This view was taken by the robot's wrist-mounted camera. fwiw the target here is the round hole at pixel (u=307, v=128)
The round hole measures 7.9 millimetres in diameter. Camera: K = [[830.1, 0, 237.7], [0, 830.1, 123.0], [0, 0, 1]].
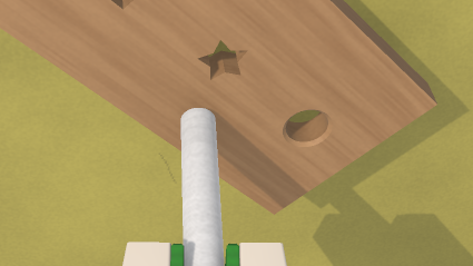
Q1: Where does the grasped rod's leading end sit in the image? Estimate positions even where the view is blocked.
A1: (198, 117)

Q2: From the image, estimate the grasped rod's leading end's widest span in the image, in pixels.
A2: 27 px

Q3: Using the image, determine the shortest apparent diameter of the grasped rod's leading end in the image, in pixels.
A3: 19 px

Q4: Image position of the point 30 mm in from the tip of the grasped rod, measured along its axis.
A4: (203, 257)

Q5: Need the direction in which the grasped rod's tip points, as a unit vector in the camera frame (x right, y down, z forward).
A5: [-0.06, -0.70, 0.71]

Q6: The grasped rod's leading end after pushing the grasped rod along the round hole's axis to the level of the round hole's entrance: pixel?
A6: (197, 116)

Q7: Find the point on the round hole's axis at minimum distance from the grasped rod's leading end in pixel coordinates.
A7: (308, 130)

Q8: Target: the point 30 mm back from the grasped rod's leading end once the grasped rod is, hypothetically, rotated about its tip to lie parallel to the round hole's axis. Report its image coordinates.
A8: (215, 251)

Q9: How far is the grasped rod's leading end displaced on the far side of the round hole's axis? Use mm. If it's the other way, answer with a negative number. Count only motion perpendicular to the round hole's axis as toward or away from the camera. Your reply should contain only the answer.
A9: -8.4

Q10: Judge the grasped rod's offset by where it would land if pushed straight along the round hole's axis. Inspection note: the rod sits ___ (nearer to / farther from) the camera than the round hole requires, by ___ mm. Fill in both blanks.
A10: Nearer to, 8.4 mm

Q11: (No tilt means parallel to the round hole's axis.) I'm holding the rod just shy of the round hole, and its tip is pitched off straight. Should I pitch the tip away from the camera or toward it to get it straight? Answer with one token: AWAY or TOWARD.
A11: AWAY
